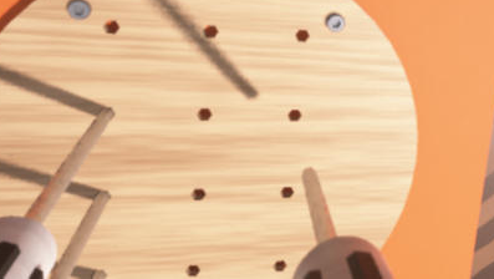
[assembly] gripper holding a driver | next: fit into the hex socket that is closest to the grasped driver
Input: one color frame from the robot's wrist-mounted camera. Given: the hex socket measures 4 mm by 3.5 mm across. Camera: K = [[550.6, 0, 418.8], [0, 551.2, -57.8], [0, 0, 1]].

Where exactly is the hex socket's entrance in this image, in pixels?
(294,115)
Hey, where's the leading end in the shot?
(308,173)
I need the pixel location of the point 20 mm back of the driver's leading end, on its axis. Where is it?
(316,202)
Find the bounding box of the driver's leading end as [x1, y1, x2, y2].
[301, 166, 316, 181]
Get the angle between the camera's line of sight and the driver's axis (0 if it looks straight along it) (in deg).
16°
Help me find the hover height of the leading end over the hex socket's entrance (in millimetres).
26.6 mm
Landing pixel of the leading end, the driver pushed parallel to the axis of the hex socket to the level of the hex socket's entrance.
(305,120)
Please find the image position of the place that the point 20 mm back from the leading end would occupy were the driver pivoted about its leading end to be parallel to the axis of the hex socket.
(312,230)
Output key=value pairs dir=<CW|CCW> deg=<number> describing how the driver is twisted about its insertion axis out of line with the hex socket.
dir=CCW deg=13
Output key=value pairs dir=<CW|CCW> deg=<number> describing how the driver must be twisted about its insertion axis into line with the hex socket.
dir=CW deg=13
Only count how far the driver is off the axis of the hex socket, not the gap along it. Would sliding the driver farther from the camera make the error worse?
Yes
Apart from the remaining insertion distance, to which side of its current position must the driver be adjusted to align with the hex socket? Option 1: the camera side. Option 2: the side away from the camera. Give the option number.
1
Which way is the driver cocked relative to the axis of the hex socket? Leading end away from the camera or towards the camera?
Away
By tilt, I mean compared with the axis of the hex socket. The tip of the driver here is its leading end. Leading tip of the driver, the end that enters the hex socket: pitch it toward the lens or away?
Toward the lens
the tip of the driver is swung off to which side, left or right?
left
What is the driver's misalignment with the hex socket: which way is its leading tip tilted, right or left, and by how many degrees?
Left, 3 degrees
